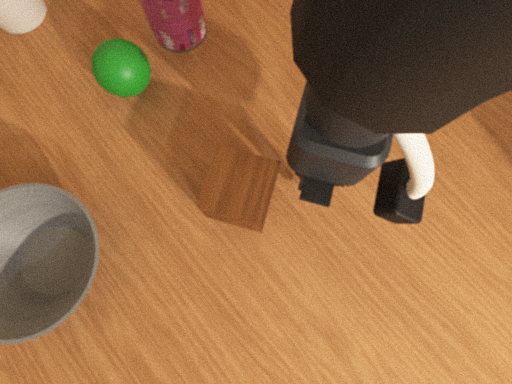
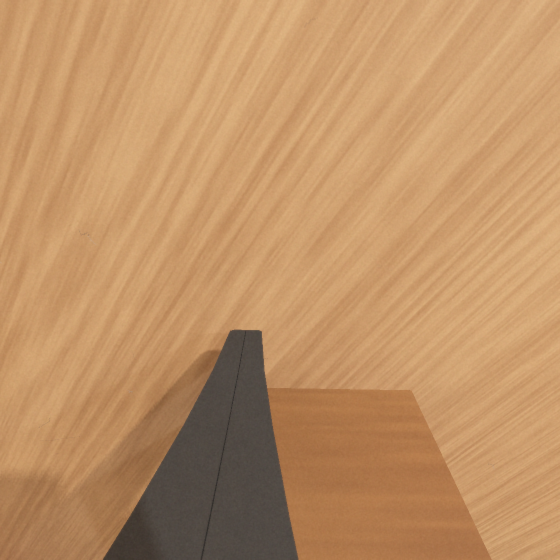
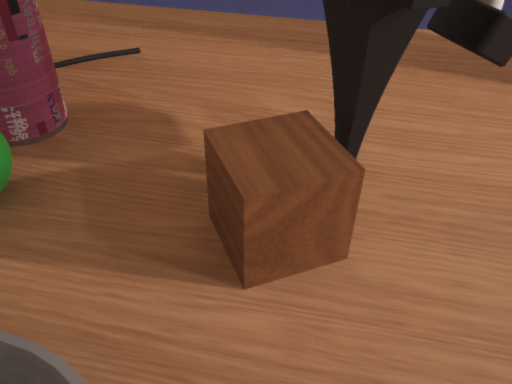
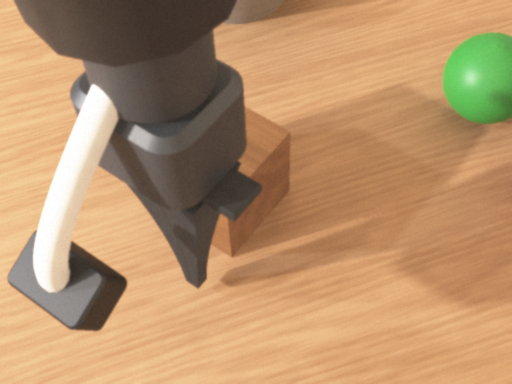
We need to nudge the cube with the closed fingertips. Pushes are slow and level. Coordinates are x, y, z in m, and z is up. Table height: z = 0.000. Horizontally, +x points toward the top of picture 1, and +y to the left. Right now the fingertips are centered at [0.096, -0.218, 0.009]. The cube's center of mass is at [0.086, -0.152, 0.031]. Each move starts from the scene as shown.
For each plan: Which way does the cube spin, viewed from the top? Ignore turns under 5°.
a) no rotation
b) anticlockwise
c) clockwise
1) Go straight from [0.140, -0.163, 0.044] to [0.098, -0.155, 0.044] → a
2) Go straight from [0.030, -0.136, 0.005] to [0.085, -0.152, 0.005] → a
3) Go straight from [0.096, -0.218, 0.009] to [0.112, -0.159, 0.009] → b
